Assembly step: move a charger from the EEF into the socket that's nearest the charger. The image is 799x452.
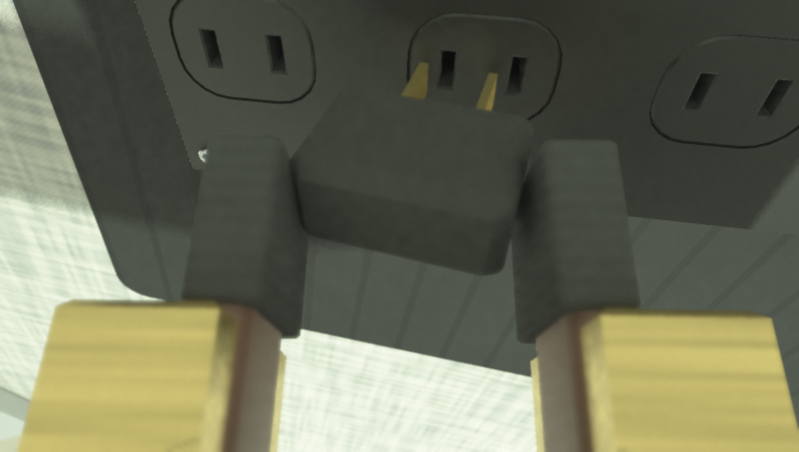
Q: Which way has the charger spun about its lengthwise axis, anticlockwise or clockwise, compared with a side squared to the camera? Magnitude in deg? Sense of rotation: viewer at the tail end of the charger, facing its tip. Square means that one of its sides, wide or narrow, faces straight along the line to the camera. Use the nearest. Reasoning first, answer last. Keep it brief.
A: Across its tip, its midline runs from (420, 76) to (495, 88)
Square to the camera, that would run from (422, 66) to (492, 98)
So it's rolled about 17° anticlockwise
So: anticlockwise, 17 degrees
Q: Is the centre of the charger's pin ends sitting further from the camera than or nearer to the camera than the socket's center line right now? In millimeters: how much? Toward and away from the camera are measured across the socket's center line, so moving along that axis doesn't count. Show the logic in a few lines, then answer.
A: Tip at (457, 82), socket at (481, 73)
Gap along the axis ≈ 1.3 mm
Pushed straight in, it lands at (457, 78)
Its miss has a component of 6.8 px further from the camera
Scale that way ≈ 4.84 px/mm
Offset = 6.8 / 4.84 = 1.4 mm
So: further, 1.4 mm
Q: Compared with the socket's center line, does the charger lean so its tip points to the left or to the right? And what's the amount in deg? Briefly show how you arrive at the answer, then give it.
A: Tip at (457, 82)
30 mm back along its center line: (411, 184)
If it were straight, that would be at (444, 193)
The difference has a component of 33.4 px to the left
At about 6.82 px/mm, that's 33.4 / 6.82 = 4.9 mm
Its tail end leans asin(4.9 / 30) = 9° that way, so its tip points to the right
So: right, 9 degrees
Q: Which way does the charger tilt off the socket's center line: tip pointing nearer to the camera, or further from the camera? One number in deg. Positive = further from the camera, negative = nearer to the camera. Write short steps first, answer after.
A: Tip at (457, 82)
30 mm back along its center line: (411, 184)
If it were straight, that would be at (444, 193)
The difference has a component of 4.3 px nearer to the camera
At about 5.03 px/mm, that's 4.3 / 5.03 = 0.9 mm
Its tail end leans asin(0.9 / 30) = 2° that way, so its tip points further from the camera
So: 2
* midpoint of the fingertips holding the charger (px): (410, 180)
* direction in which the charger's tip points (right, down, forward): [0.30, -0.68, 0.67]
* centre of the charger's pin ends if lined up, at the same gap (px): (481, 77)
